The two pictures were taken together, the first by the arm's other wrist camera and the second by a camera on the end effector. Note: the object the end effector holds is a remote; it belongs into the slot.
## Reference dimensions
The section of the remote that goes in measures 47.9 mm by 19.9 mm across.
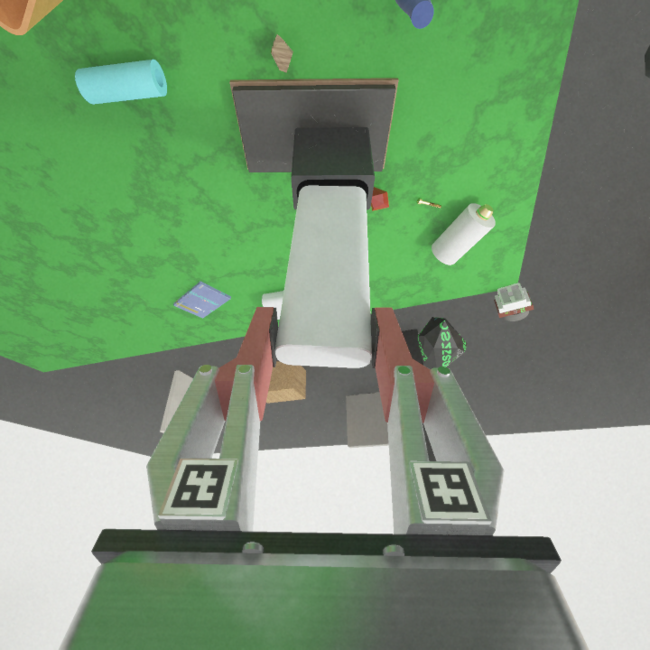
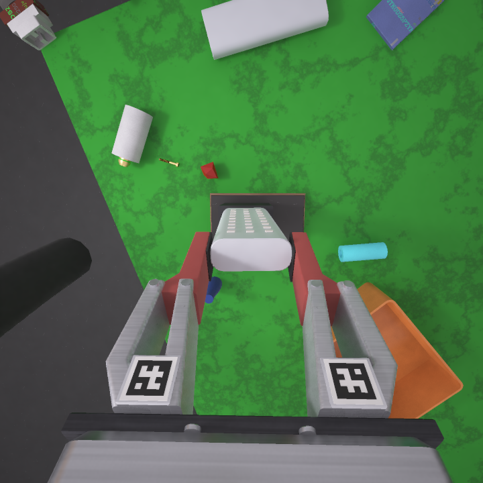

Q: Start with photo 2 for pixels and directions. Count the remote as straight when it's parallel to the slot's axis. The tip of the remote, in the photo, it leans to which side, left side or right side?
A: left

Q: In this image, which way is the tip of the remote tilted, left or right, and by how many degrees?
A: Left, 3 degrees

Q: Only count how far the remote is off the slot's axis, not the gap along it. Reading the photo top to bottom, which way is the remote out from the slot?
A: Toward the top

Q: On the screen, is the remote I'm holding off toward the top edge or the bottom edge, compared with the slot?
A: top

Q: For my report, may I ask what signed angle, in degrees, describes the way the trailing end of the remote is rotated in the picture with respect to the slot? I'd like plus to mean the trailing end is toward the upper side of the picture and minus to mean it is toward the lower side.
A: -4°

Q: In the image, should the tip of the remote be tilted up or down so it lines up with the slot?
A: down
